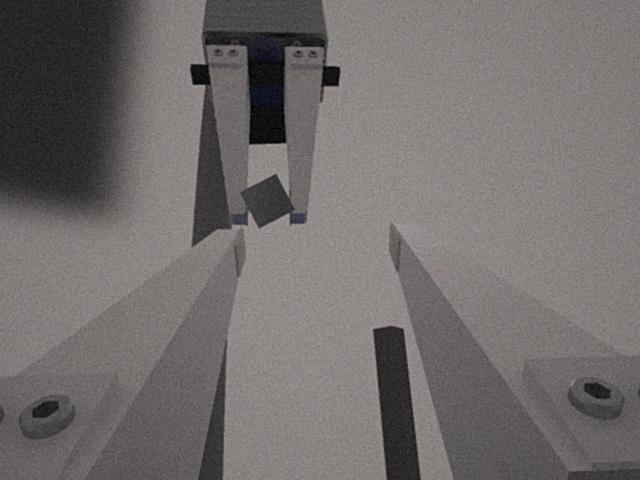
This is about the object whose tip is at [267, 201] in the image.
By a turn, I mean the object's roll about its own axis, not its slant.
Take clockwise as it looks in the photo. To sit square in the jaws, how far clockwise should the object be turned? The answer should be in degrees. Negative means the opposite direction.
27

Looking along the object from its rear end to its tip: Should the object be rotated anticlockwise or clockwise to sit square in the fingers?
anticlockwise

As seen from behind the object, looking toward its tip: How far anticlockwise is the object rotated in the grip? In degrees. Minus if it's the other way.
-27
